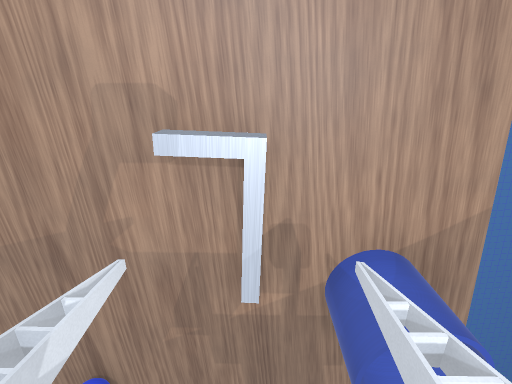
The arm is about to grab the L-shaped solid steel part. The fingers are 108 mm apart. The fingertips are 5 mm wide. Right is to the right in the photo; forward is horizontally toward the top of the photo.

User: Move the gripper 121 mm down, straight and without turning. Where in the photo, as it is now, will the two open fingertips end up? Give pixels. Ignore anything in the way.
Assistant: [188, 183] and [311, 183]

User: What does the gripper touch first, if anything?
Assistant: The table

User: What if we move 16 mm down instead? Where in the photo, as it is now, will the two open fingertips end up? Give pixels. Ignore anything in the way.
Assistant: [139, 245] and [345, 247]

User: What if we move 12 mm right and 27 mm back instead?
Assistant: [158, 309] and [372, 312]

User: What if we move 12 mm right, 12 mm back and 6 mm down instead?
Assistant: [157, 276] and [372, 279]

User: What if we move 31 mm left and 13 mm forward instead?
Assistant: [53, 239] and [289, 241]

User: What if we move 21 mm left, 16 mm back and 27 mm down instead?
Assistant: [115, 259] and [300, 261]

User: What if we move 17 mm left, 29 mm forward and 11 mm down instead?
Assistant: [91, 197] and [319, 198]

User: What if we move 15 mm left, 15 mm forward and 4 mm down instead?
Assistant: [92, 231] and [323, 233]

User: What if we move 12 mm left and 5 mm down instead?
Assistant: [105, 257] and [327, 260]
